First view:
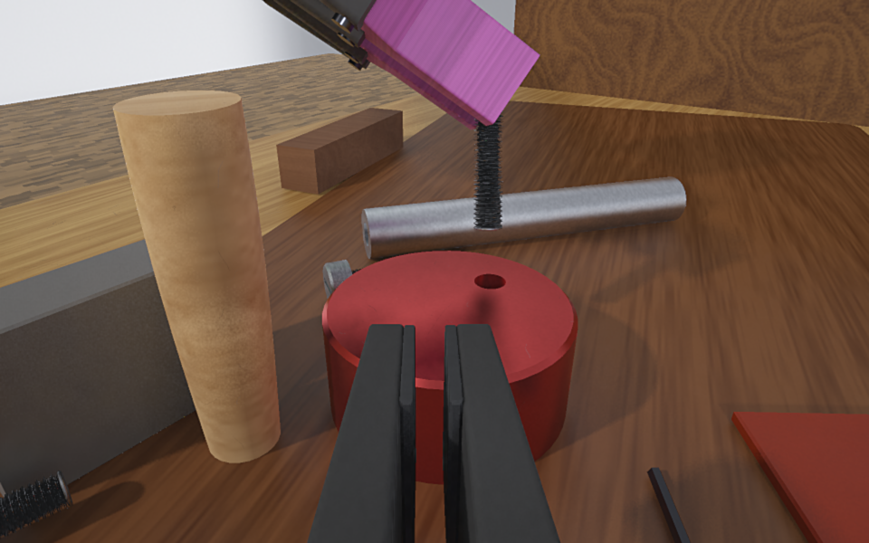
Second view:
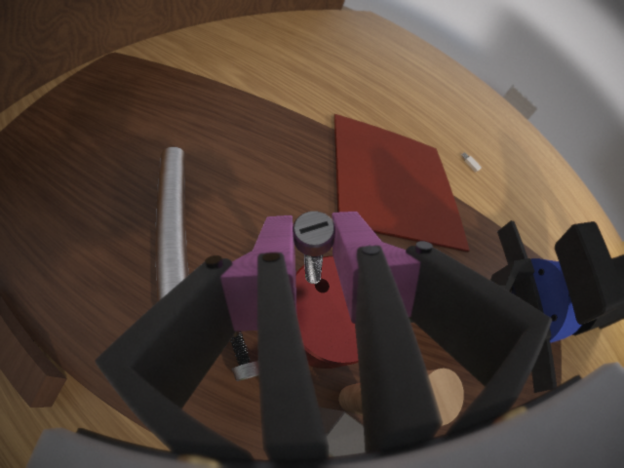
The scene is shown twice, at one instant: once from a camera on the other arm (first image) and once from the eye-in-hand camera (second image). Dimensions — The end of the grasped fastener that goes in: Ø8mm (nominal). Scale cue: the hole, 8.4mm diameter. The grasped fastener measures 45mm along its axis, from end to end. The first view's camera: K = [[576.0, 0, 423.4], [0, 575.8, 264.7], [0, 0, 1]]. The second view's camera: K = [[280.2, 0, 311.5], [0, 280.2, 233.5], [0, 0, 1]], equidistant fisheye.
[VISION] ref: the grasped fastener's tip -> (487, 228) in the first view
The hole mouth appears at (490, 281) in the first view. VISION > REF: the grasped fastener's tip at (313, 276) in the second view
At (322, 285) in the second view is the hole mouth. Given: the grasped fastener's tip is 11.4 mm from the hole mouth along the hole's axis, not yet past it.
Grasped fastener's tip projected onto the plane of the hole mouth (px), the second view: (306, 284)
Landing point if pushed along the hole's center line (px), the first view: (486, 266)
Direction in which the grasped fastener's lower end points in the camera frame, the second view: [0.00, 0.51, 0.86]
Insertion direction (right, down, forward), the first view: [0.01, 0.89, 0.46]
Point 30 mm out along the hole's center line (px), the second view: (343, 262)
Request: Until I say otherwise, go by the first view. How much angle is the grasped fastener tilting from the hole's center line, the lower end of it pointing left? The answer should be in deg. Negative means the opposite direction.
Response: -3
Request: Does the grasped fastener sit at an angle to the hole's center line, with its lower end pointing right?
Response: Yes
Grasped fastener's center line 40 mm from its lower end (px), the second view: (313, 235)
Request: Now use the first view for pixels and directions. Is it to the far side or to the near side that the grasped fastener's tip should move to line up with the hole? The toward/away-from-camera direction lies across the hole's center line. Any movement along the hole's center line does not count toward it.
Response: Near side
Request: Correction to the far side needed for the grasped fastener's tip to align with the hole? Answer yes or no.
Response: No
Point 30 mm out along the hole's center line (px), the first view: (496, 171)
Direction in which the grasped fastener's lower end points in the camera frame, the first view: [0.02, 0.98, 0.19]
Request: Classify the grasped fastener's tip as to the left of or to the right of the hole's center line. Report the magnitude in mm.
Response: Left, 1 mm
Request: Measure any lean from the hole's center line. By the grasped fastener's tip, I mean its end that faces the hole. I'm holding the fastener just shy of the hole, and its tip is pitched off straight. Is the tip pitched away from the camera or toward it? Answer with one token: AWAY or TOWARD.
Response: TOWARD
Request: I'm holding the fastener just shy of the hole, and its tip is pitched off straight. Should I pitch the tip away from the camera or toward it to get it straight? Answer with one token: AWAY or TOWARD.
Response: AWAY
